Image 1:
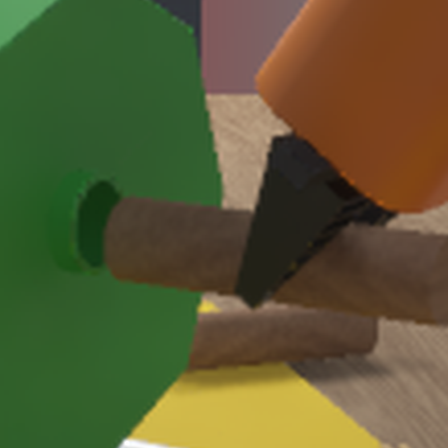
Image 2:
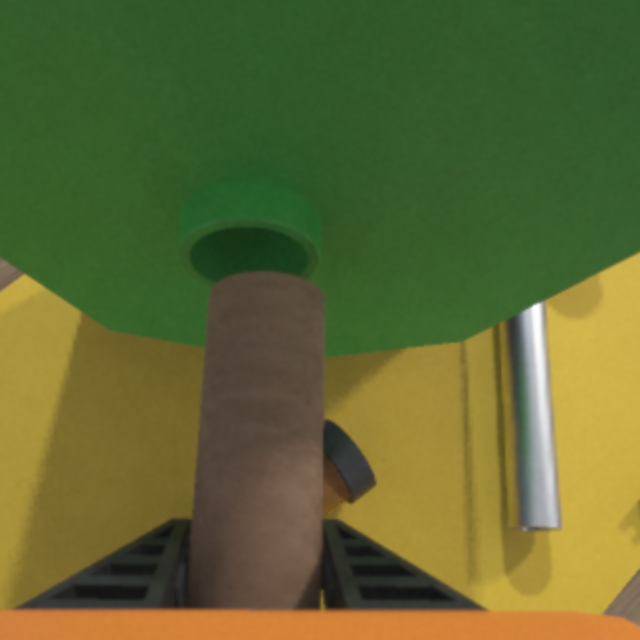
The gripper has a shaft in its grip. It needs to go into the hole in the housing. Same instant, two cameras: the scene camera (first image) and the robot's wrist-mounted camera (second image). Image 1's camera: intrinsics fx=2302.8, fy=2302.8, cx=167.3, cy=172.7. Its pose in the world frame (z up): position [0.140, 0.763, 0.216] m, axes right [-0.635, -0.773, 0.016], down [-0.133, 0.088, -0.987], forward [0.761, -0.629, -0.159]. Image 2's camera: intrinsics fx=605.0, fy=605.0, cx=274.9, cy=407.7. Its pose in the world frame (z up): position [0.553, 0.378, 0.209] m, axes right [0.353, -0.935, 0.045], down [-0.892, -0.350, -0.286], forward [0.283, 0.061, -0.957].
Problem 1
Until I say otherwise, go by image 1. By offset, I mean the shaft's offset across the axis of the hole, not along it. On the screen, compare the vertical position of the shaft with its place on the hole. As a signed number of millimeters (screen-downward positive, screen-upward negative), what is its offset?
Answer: +2.9 mm
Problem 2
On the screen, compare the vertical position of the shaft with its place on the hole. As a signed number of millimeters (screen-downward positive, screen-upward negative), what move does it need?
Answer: -2.9 mm
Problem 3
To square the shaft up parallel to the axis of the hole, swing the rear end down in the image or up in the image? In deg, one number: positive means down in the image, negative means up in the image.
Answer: -0.3
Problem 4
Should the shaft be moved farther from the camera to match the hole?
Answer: No
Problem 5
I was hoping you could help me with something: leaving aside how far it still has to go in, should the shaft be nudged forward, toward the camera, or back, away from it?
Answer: forward
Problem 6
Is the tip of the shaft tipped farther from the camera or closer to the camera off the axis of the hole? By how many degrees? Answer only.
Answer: farther, 1.3°
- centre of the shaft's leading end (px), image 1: [127, 238]
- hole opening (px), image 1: [99, 223]
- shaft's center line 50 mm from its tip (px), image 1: [295, 260]
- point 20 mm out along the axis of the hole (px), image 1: [165, 232]
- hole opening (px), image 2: [249, 260]
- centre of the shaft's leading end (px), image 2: [267, 300]
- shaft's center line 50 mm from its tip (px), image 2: [255, 569]
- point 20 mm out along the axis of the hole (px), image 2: [246, 359]
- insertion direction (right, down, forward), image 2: [0.01, -0.96, 0.29]
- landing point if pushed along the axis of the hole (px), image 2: [267, 271]
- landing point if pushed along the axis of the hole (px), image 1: [106, 235]
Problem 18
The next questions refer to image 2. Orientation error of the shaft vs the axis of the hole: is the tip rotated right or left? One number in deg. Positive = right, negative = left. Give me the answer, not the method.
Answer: +1.3
